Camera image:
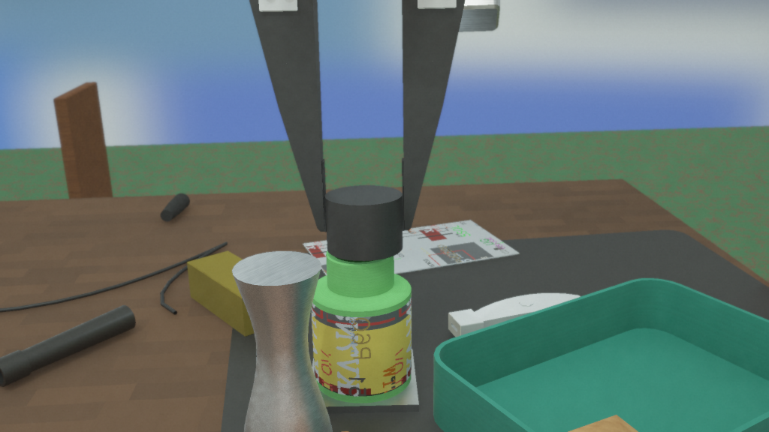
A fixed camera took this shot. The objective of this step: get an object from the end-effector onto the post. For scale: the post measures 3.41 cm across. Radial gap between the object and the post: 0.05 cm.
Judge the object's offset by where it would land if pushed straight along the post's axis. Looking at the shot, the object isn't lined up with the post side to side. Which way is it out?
Right
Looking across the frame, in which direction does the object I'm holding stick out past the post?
To the right.
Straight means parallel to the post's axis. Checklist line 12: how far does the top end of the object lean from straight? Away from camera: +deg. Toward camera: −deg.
2°
